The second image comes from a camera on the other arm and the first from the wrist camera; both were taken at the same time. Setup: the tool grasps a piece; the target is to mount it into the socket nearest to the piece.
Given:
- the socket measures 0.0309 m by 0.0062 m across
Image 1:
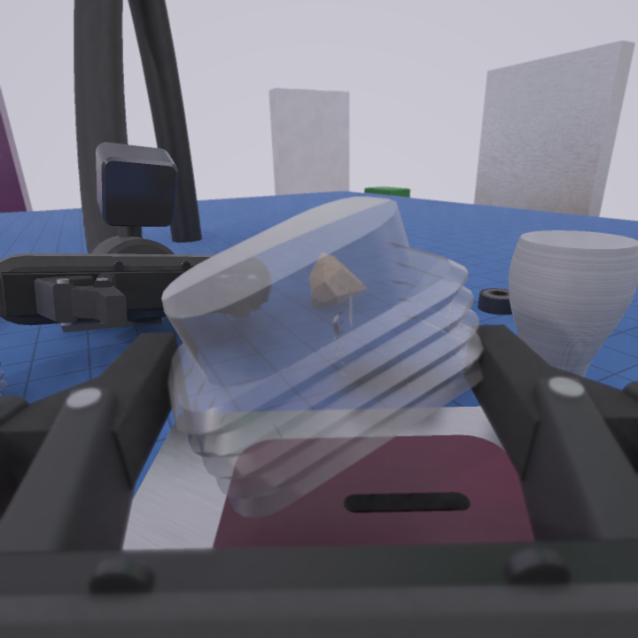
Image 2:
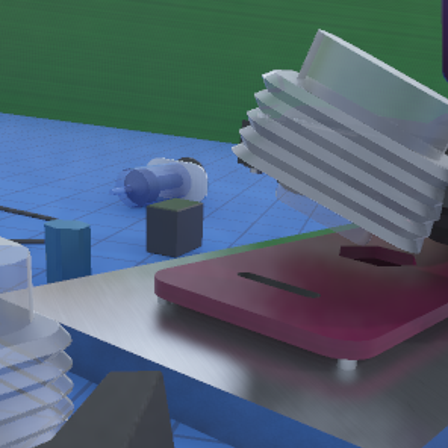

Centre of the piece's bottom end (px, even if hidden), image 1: (355, 426)
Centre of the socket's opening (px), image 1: (406, 502)
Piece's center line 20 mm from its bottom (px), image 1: (323, 356)
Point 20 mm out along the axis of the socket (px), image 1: (410, 433)
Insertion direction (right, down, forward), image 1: [0.02, 0.93, 0.36]
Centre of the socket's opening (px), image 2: (277, 284)
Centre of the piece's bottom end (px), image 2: (320, 220)
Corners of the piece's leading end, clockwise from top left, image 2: (274, 197), (279, 194), (364, 242), (361, 246)
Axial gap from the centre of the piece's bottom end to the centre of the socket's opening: 22.4 mm
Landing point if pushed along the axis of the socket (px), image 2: (312, 294)
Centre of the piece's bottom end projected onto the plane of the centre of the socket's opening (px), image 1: (354, 504)
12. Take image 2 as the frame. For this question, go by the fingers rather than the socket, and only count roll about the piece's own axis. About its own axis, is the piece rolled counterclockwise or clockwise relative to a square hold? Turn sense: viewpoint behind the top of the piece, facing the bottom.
Counterclockwise
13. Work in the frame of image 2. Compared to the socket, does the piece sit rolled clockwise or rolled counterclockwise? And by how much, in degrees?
22 deg counterclockwise
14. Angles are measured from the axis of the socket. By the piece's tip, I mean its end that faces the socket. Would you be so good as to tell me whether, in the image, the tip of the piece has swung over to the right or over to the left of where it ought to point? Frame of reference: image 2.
It has swung 20° over to the left.
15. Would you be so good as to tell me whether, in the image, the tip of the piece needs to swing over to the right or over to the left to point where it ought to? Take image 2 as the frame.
It needs to swing 20° over to the right.
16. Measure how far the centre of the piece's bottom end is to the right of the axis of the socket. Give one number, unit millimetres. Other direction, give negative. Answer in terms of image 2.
10.7
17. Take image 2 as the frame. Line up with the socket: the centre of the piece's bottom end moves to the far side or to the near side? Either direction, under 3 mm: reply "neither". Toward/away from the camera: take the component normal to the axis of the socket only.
Far side
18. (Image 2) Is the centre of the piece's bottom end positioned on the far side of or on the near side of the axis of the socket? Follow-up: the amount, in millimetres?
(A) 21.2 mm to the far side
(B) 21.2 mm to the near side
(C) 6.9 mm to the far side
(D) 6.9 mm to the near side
D
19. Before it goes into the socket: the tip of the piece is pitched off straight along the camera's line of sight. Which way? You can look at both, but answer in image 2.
Away from the lens
